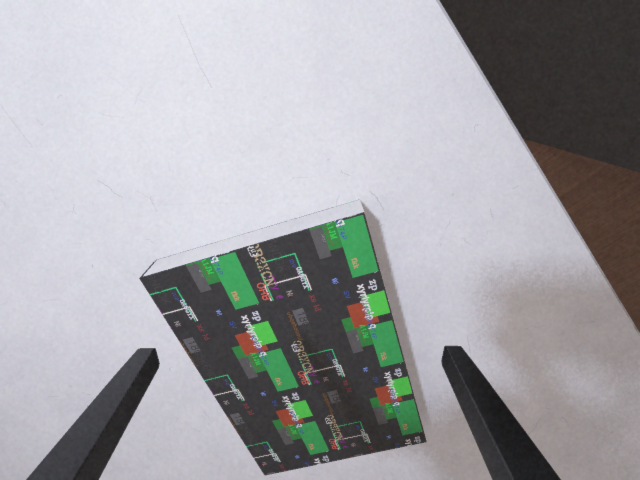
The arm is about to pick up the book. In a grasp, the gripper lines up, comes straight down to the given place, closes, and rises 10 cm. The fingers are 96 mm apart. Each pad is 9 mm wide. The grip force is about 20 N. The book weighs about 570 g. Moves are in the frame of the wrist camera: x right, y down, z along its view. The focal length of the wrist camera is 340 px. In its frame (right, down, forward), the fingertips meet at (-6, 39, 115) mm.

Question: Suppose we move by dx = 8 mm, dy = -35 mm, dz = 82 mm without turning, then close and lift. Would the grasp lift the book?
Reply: No.

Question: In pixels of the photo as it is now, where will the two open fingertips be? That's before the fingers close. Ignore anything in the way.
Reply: (240, 246) and (406, 245)
